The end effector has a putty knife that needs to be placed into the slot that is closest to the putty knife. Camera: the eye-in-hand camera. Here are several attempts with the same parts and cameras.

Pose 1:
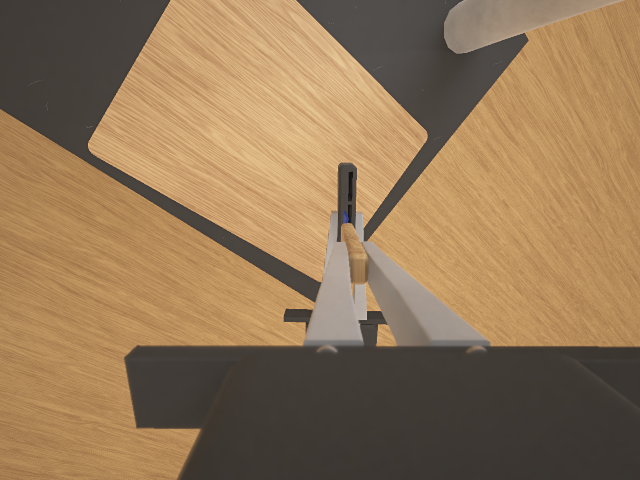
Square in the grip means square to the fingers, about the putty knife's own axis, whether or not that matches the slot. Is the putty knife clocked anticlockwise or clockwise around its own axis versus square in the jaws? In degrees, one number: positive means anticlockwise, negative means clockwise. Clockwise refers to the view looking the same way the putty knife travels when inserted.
0
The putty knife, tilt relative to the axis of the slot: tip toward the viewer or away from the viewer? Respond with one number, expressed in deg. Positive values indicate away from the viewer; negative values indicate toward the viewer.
5

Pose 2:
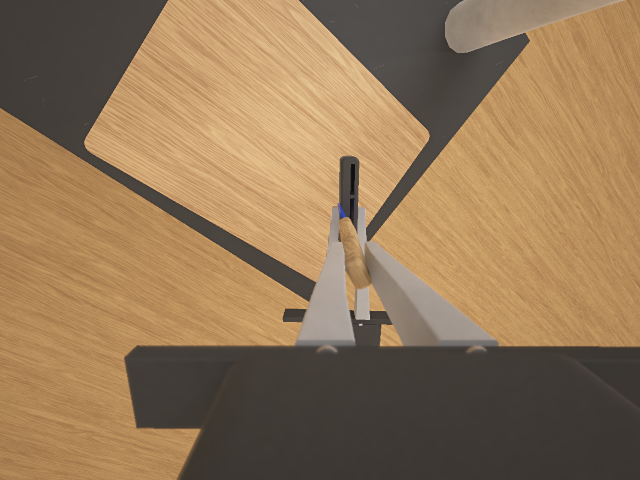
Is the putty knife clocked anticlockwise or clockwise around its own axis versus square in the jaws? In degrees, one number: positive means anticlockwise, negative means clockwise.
28
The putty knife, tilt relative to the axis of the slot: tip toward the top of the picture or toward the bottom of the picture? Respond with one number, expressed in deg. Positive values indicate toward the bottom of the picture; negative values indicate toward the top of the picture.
-2
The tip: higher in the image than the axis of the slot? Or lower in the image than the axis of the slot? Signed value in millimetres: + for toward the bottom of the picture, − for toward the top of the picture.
0.0

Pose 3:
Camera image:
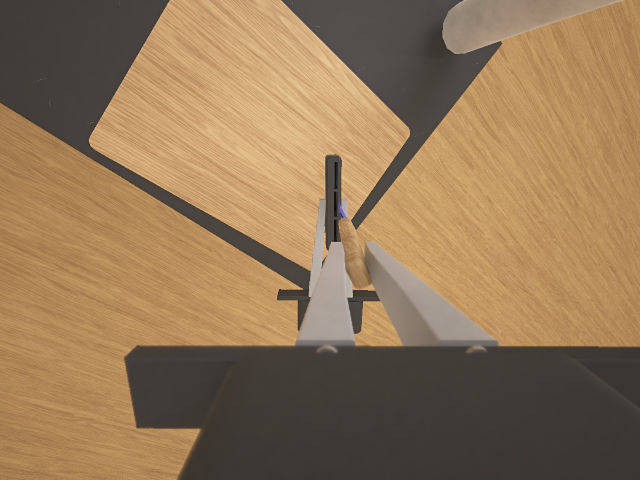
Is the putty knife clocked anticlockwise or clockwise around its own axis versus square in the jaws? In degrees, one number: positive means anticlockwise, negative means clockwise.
27
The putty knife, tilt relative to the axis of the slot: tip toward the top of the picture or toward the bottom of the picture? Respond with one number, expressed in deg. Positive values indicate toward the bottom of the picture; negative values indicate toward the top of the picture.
0
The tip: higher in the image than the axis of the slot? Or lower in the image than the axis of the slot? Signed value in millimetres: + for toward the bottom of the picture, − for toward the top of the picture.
-2.2

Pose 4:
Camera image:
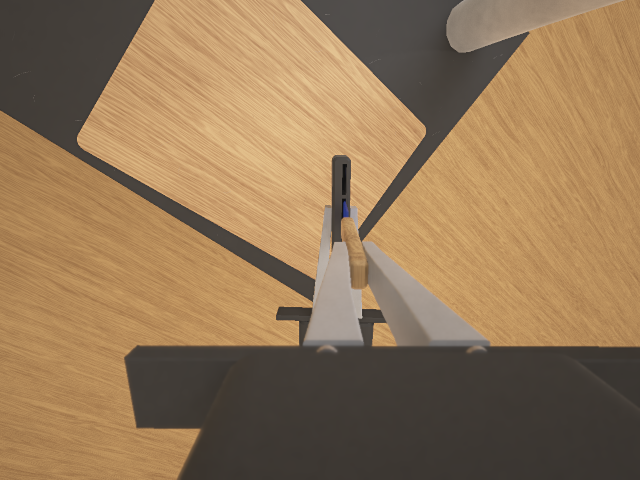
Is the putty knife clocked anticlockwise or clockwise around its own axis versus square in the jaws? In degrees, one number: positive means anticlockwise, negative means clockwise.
0
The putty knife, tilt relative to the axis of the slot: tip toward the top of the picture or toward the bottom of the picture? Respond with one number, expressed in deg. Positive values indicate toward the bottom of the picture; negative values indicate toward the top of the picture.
0
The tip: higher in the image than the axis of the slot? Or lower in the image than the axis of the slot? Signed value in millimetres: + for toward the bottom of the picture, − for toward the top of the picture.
0.0

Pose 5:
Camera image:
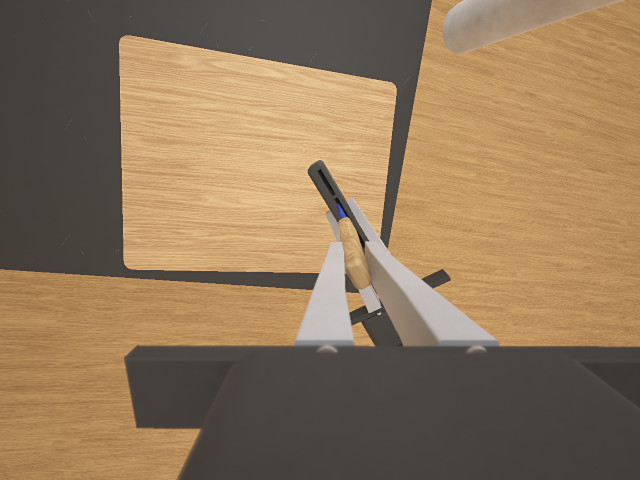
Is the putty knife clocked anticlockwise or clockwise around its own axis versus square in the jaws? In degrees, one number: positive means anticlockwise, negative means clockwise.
31
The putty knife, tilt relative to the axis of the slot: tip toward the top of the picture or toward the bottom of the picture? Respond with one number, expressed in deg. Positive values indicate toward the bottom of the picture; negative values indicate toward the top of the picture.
0
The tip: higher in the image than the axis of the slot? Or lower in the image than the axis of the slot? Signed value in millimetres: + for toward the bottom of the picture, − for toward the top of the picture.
0.6

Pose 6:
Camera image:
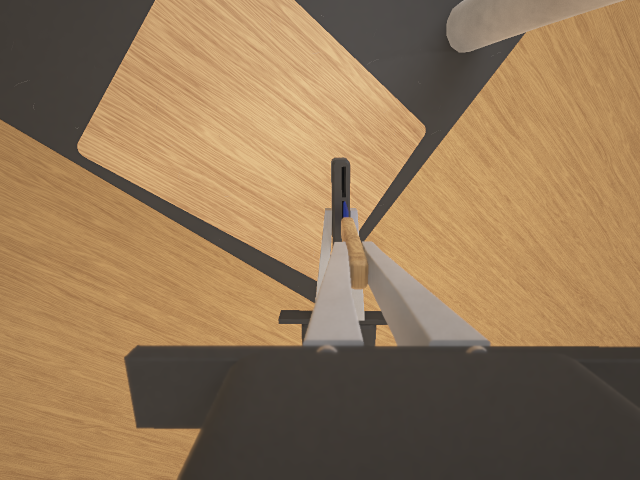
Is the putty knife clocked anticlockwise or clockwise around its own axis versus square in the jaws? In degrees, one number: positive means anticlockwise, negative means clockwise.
0
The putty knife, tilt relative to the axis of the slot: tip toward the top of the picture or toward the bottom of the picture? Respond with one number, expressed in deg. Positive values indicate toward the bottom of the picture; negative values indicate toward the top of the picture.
0
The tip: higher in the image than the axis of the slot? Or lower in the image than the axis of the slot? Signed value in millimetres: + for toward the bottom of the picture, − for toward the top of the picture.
-2.1

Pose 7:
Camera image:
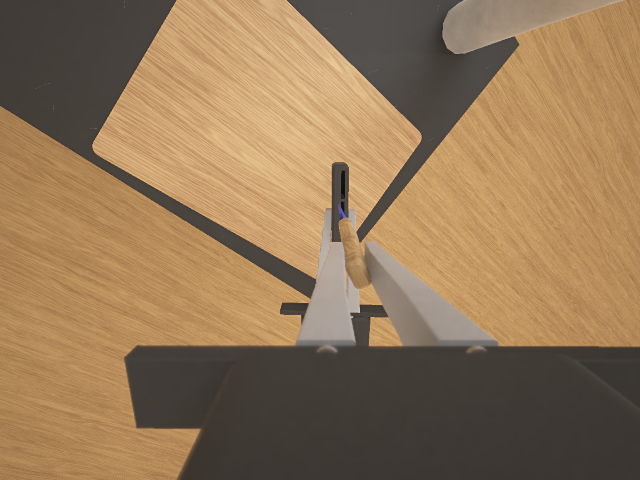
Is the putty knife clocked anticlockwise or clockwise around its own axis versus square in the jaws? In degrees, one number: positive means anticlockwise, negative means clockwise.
26
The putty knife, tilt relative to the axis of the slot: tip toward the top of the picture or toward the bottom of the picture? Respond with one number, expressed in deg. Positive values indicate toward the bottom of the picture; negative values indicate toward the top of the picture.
0
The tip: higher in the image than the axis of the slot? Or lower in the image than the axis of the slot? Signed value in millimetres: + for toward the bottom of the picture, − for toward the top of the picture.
-7.4

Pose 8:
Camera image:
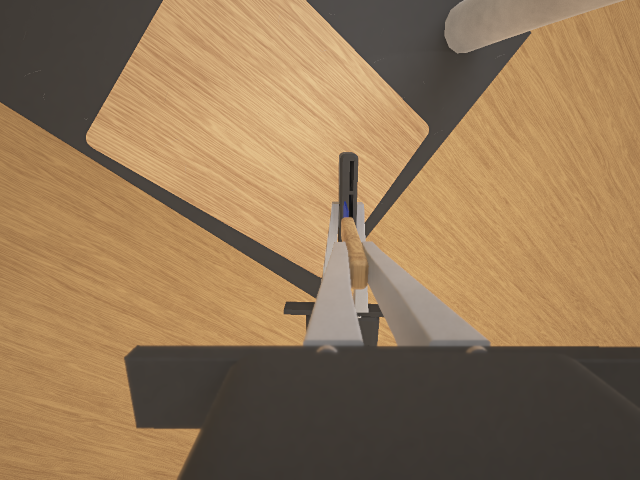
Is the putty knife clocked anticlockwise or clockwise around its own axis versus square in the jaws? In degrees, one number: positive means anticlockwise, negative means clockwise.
-1
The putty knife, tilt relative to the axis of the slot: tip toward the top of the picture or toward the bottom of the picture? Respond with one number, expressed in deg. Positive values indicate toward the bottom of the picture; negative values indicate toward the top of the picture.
0
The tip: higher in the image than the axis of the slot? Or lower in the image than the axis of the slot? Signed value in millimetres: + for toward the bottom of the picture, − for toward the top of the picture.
2.3
